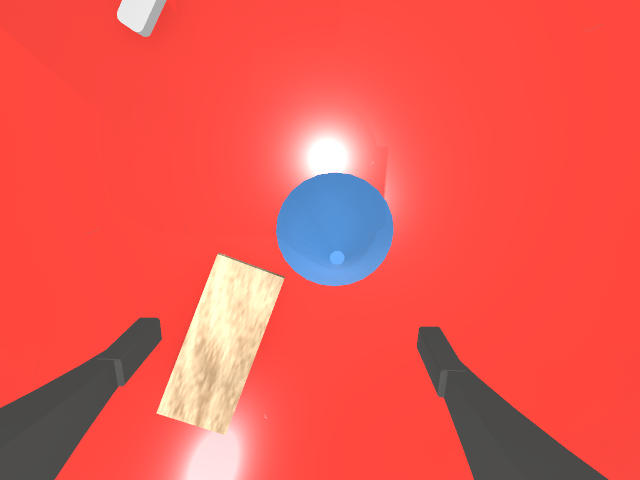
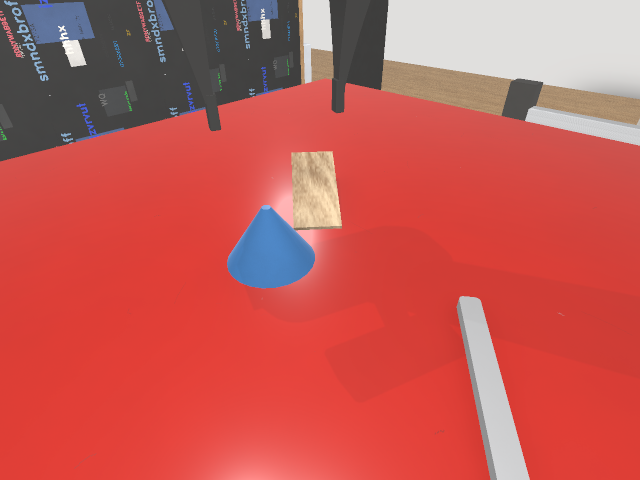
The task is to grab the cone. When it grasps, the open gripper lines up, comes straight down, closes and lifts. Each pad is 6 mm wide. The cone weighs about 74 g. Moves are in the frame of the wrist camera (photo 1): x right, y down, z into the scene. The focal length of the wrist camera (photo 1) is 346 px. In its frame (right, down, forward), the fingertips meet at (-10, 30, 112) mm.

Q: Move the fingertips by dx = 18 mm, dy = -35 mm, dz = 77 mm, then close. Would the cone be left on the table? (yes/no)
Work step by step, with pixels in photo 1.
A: Open fingertips: (259, 228) and (411, 233)
Their height above the table: 31 mm
Way in: clear.
The fingers overlap it by 16 mm from their tips.
They meet a corner or a slope.
That's too steep for friction to hold.
Answer: yes
